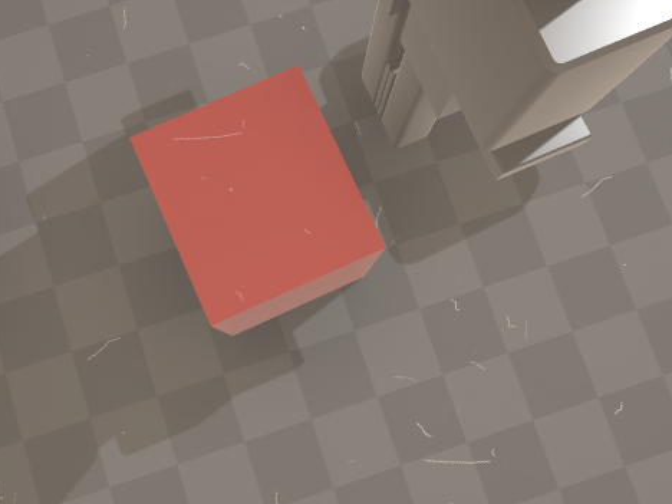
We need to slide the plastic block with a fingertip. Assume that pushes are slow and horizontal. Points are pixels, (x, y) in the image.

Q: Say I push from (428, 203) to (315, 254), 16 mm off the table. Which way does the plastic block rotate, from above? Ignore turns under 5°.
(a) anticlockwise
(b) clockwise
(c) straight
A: b
